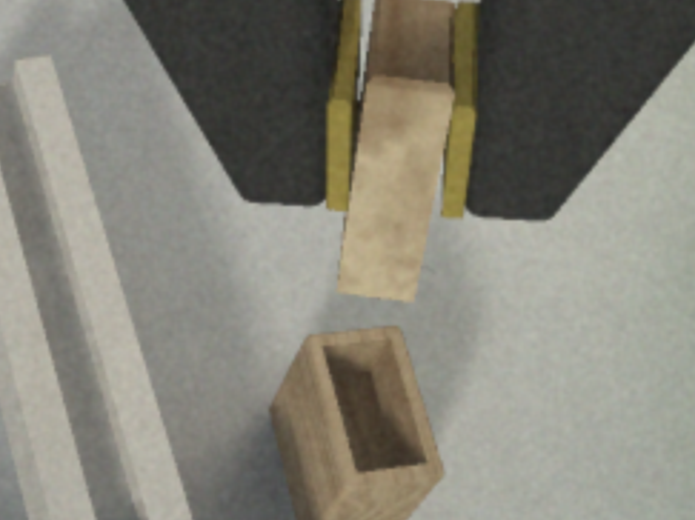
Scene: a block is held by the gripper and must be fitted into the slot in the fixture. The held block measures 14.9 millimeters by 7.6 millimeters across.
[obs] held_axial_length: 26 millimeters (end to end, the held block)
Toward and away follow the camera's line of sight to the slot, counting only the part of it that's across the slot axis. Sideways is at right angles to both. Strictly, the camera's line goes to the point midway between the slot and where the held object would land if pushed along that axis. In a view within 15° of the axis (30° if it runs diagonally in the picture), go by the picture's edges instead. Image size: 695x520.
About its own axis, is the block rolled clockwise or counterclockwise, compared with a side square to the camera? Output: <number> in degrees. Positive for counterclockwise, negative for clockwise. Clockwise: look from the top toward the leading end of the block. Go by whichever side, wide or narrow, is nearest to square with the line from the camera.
4

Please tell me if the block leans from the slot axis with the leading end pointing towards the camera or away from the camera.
towards

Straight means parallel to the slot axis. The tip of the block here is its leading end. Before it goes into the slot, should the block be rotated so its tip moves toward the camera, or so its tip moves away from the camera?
It should be rotated so its tip moves away from the camera.

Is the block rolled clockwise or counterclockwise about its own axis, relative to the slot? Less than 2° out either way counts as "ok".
clockwise

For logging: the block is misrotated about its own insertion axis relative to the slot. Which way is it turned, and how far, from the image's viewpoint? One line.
clockwise 22 degrees

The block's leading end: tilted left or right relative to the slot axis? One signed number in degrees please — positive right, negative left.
15

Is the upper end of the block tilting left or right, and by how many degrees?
Left, 15 degrees

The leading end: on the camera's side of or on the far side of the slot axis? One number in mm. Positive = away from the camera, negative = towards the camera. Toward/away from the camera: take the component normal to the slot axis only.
2

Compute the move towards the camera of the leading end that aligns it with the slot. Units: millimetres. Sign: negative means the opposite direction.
2
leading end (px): x=377, y=251
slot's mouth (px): x=374, y=404
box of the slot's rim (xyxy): [322, 338, 427, 473]
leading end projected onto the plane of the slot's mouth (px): x=320, y=357
